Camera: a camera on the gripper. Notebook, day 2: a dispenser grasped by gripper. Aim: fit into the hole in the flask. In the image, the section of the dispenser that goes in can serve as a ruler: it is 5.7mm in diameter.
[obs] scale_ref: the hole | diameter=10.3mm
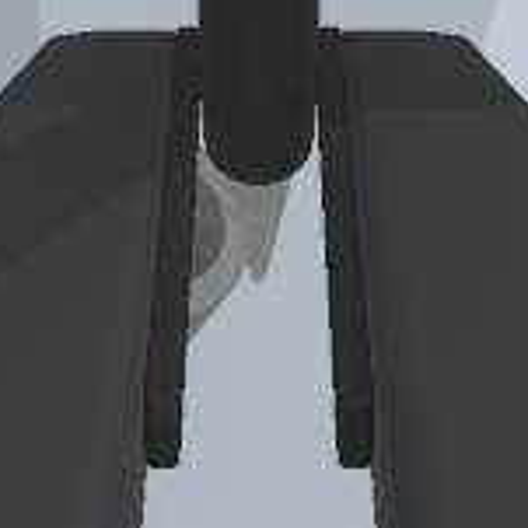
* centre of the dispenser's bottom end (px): x=258, y=276
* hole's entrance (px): x=163, y=221
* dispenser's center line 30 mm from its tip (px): x=258, y=59
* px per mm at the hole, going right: 12.5
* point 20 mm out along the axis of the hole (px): x=243, y=102
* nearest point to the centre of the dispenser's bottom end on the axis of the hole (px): x=168, y=212
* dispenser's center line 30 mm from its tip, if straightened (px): x=409, y=94
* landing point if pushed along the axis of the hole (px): x=252, y=284

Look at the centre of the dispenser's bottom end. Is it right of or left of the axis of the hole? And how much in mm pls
right, 7.3 mm

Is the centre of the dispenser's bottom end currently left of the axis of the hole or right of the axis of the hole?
right

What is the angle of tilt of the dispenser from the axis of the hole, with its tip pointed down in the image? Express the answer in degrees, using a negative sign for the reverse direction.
3

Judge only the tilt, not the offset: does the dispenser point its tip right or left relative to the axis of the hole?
right

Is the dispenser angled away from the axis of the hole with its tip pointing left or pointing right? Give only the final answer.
right

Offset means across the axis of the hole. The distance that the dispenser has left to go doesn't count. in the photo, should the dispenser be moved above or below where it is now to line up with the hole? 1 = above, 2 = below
1

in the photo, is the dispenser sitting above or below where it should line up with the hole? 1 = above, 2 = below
2
